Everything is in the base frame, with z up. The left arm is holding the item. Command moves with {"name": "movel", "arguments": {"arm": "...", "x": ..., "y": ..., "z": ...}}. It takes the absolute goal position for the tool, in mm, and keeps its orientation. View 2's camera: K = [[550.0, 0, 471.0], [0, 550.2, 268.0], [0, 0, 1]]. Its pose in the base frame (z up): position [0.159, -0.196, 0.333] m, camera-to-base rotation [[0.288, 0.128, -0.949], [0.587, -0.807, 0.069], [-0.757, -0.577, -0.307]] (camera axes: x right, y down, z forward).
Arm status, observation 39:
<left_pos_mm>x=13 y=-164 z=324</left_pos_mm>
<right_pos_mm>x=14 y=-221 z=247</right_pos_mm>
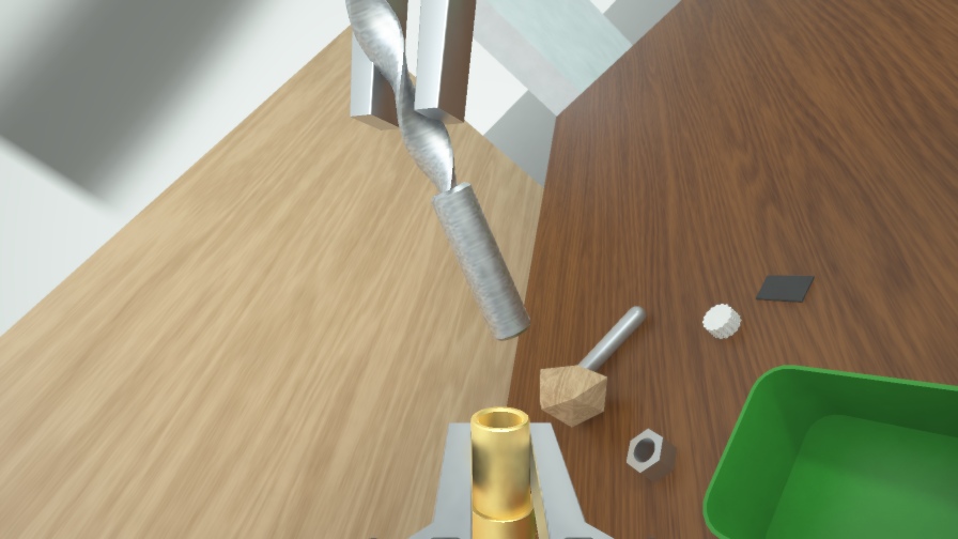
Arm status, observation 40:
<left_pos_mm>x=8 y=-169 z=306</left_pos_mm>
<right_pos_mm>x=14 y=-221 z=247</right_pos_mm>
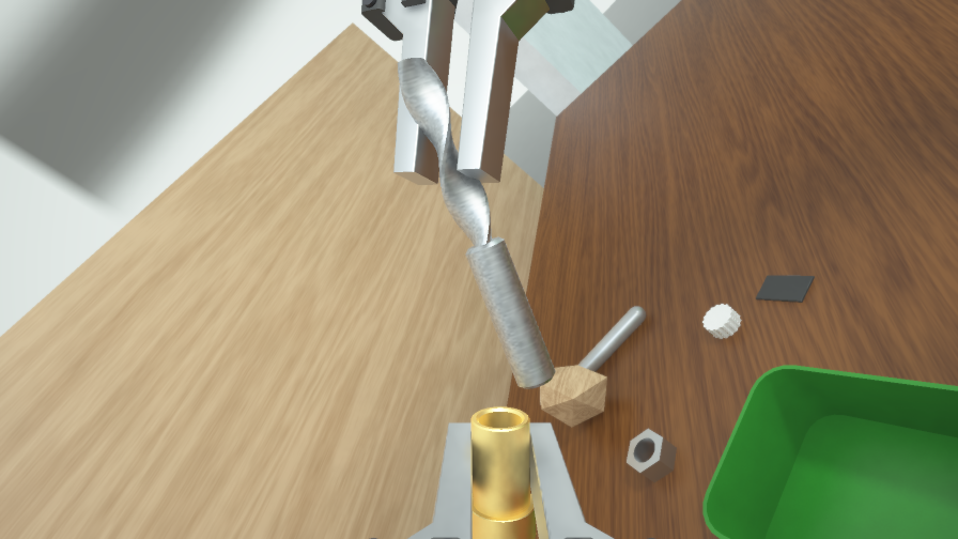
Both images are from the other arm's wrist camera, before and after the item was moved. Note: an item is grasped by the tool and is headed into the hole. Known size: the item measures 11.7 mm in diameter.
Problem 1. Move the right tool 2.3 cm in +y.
{"name": "movel", "arguments": {"arm": "right", "x": 14, "y": -198, "z": 247}}
